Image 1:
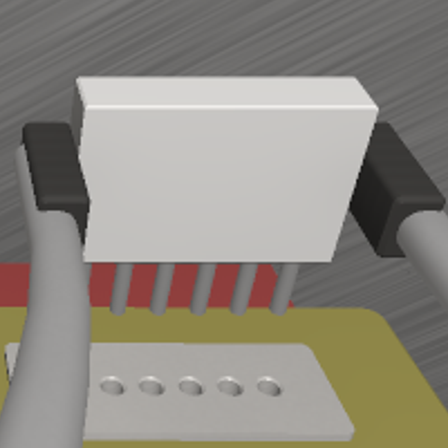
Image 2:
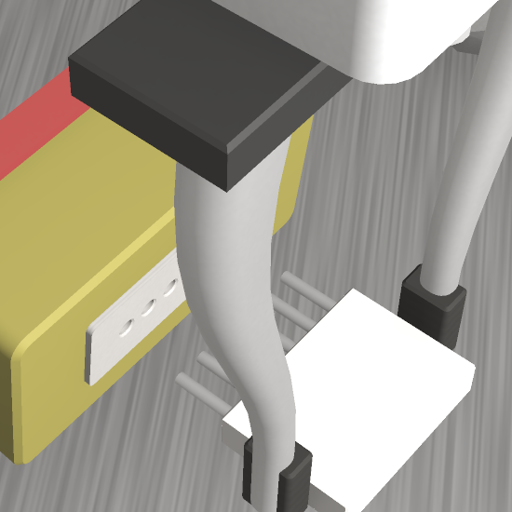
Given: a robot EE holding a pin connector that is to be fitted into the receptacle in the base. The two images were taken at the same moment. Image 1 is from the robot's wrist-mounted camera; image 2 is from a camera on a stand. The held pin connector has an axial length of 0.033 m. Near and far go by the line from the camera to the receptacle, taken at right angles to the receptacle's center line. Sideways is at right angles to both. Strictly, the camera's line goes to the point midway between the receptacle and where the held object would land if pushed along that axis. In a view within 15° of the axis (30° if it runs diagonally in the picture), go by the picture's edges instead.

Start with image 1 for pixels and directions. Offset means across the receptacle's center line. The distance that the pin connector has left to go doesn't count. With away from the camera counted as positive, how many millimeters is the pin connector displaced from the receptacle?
2.0 mm
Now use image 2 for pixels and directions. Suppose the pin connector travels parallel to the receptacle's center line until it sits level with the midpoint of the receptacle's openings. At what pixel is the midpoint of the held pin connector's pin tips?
[180, 285]
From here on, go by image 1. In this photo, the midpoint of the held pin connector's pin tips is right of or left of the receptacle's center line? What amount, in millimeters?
0.9 mm left
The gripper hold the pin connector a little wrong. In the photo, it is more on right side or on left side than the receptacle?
Left side
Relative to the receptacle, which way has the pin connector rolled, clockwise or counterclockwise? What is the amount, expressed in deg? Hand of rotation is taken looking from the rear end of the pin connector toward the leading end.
0.0°
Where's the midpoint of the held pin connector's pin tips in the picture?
[177, 309]
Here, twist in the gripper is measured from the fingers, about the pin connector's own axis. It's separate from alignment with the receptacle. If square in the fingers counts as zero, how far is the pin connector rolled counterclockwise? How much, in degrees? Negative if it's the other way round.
0.0
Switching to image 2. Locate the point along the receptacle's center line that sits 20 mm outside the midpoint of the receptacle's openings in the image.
[281, 354]
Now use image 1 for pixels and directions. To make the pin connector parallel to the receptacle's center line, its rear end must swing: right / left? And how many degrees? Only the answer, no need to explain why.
1.8° left
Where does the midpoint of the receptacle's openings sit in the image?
[171, 385]
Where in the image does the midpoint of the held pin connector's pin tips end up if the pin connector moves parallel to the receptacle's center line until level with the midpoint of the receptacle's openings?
[166, 373]
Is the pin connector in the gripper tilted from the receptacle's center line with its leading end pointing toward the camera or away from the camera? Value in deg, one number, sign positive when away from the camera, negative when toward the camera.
5.5
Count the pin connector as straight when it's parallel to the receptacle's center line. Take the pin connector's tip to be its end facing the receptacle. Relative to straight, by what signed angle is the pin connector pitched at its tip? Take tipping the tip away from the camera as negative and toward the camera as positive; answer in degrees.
-5.5°
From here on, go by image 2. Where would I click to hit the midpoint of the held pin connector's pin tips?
[232, 325]
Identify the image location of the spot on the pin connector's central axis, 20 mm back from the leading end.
[337, 396]
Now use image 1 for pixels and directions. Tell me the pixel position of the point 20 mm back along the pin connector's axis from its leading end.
[203, 185]
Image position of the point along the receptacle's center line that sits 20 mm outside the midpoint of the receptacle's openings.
[193, 260]
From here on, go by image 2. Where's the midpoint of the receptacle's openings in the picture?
[181, 278]
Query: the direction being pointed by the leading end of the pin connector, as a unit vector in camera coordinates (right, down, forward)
[-0.73, -0.48, 0.49]
